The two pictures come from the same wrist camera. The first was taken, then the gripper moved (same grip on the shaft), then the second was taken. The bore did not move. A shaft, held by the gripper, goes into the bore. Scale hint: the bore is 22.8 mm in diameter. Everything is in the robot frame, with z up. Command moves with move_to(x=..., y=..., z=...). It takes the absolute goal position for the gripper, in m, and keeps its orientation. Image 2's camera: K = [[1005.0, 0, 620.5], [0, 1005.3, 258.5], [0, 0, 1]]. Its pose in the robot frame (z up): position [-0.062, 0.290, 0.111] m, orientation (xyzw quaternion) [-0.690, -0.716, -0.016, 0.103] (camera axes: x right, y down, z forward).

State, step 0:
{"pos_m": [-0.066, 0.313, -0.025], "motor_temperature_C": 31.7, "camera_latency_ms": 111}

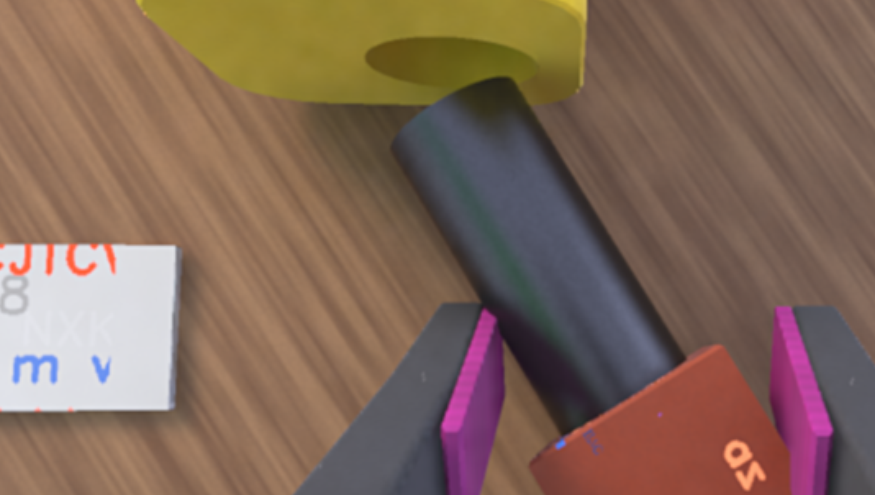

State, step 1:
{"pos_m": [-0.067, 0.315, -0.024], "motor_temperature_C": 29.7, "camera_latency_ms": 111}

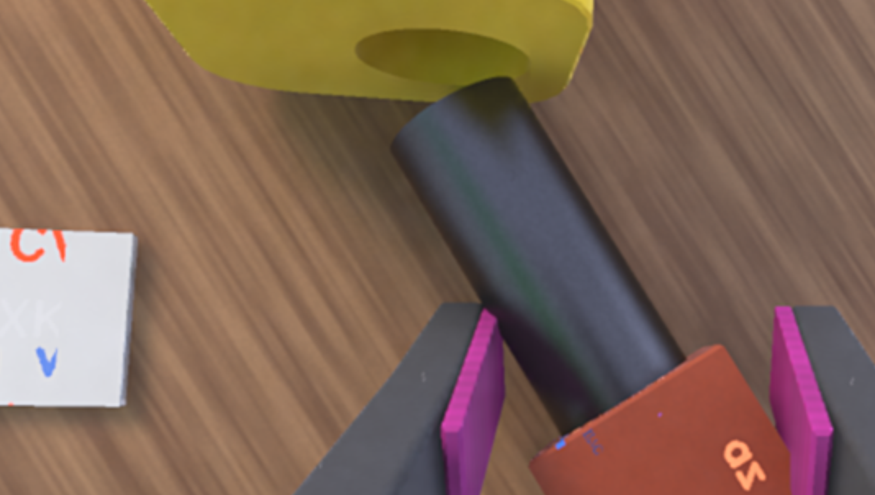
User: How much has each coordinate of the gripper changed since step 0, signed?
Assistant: [-0.001, 0.002, 0.001]
